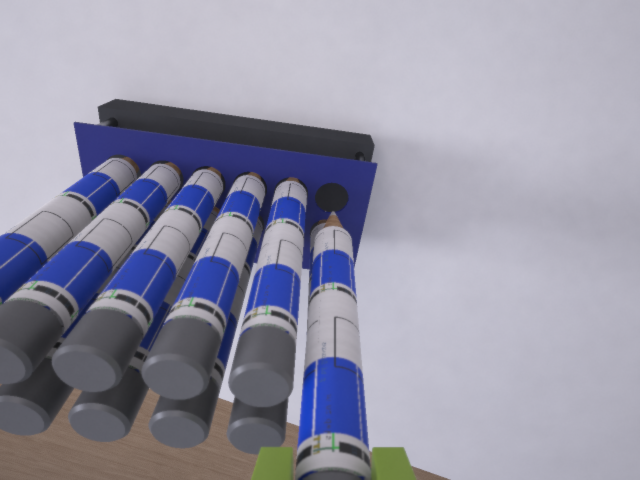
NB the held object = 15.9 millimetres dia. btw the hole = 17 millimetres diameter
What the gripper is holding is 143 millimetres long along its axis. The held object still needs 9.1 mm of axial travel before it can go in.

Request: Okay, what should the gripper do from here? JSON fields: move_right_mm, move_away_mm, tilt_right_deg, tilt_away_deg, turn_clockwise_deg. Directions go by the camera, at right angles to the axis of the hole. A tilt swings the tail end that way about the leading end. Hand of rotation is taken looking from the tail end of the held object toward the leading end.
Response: {"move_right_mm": -0.3, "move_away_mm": -3.6, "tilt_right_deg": 2, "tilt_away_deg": 1, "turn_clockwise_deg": 0}

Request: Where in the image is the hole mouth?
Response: (331, 198)

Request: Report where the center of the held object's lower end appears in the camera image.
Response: (333, 212)

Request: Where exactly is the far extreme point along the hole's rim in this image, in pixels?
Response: (332, 213)

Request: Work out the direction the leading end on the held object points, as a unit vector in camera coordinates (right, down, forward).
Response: [0.03, -0.50, 0.87]

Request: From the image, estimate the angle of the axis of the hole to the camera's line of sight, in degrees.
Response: 24.4°

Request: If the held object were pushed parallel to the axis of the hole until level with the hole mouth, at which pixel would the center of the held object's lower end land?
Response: (332, 204)

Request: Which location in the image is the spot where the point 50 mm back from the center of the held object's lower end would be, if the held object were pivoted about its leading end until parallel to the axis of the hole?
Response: (336, 271)
